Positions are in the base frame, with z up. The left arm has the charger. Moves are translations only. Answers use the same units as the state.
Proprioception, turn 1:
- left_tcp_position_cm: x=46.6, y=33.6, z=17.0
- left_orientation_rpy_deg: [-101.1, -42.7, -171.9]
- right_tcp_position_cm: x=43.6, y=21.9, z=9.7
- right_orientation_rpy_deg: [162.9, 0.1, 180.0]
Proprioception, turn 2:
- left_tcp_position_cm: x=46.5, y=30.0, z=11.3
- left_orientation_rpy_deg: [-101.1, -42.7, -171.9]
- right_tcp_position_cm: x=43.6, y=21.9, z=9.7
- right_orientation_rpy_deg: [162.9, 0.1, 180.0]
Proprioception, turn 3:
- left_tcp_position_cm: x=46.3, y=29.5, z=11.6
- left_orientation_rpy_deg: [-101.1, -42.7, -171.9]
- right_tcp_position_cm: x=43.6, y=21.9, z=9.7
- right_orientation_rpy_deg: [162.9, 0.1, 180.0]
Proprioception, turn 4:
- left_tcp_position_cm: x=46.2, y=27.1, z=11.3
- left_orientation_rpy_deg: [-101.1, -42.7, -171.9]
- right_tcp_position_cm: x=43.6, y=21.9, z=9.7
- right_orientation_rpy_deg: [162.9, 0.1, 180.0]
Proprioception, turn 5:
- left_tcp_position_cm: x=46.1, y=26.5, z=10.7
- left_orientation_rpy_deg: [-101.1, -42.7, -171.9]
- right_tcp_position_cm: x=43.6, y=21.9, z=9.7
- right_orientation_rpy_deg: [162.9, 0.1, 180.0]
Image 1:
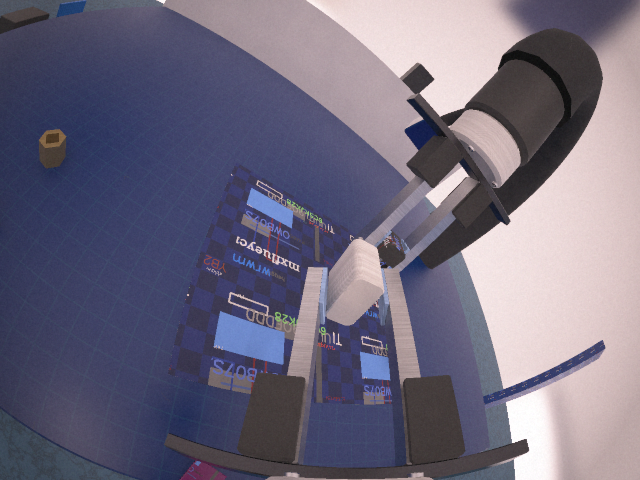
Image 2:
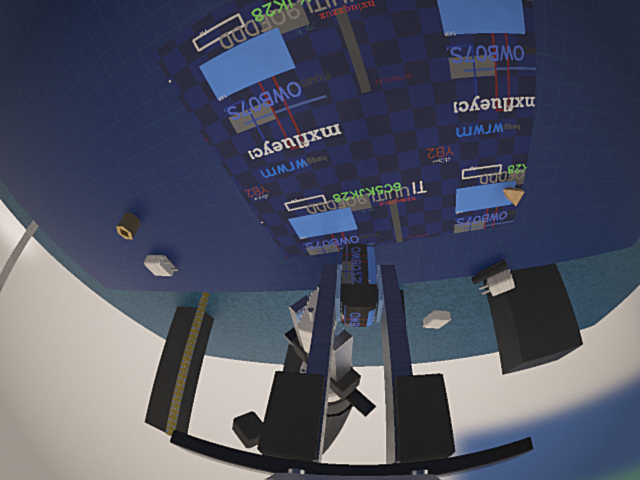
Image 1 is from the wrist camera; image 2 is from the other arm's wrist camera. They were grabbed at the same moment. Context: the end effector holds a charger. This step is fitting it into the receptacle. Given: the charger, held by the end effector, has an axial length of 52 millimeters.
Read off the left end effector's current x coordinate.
46.1

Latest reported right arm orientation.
[162.9, 0.1, 180.0]

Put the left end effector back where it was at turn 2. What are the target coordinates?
x=46.5, y=30.0, z=11.3
